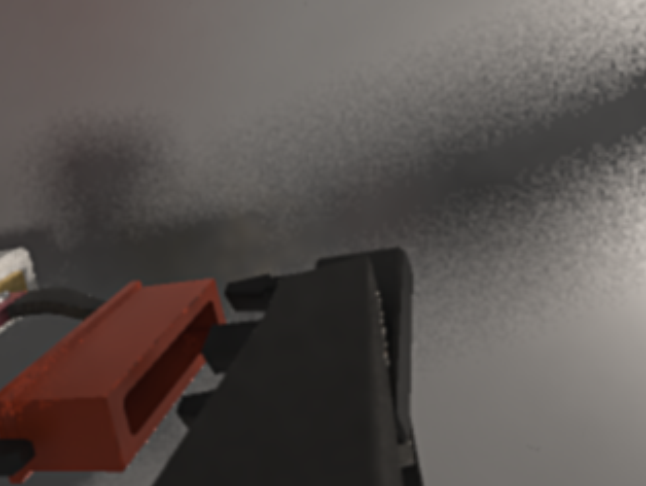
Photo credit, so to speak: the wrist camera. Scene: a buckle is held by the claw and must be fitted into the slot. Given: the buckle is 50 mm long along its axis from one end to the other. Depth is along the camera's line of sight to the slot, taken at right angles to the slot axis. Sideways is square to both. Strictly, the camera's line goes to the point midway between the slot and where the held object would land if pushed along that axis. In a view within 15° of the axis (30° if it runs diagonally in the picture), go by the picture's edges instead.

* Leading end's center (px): (211, 349)
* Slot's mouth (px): (177, 358)
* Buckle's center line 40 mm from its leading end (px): (364, 334)
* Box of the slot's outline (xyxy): [121, 297, 220, 440]
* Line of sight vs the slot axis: 52 degrees
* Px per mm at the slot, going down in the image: 4.7
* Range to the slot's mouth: 15.9 cm
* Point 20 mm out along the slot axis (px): (246, 353)
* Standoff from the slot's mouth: 11.3 mm
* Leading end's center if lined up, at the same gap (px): (215, 356)
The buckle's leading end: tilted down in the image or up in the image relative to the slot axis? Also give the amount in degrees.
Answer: Down, 1 degree
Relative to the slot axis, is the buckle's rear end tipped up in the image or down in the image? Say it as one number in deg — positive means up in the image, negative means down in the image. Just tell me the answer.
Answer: 1
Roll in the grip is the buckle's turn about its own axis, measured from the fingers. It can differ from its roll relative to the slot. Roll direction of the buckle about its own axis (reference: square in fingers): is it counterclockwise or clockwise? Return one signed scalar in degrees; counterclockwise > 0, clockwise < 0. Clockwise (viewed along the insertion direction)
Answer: 21
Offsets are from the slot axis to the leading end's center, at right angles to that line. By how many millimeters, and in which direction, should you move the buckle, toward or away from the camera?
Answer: 1.8 mm away from the camera
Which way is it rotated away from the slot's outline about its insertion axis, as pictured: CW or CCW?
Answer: CCW
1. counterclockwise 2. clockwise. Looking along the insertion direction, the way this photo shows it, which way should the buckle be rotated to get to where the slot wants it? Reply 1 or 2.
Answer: 2
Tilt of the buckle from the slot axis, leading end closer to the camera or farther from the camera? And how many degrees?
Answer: Closer, 1 degree
